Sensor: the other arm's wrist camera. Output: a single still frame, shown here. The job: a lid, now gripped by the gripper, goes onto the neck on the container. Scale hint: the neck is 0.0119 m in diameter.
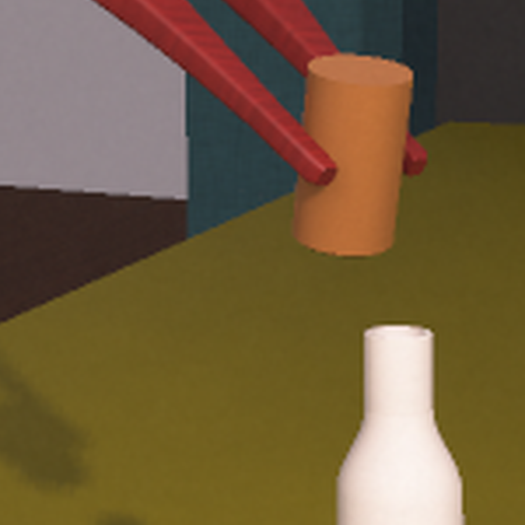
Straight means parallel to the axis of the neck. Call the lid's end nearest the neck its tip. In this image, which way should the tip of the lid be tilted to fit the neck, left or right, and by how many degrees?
Right, 7 degrees
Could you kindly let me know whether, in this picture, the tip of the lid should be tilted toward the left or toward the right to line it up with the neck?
The tip should be tilted toward the right.
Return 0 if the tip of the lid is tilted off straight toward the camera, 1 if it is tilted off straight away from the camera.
1
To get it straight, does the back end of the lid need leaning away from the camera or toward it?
Away from the camera
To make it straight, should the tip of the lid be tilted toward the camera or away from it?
The tip should be tilted 15° toward the camera.
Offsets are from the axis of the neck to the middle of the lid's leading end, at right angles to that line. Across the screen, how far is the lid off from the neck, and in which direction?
9.6 mm to the left
